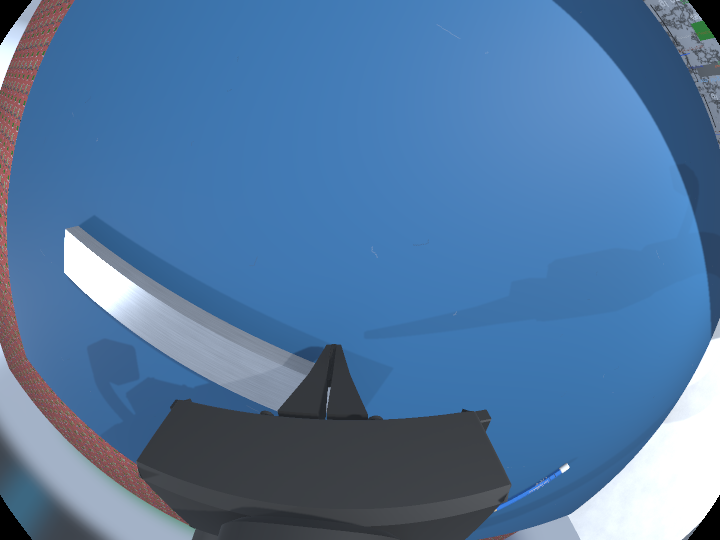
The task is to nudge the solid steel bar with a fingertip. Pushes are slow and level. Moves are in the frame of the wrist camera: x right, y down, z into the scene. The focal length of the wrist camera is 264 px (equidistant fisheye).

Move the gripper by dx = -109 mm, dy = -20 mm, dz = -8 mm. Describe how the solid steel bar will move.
It slides along with almost no turn.

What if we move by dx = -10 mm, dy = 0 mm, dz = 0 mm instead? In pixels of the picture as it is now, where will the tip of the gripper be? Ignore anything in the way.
(315, 347)

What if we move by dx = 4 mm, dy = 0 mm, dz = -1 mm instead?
(341, 348)
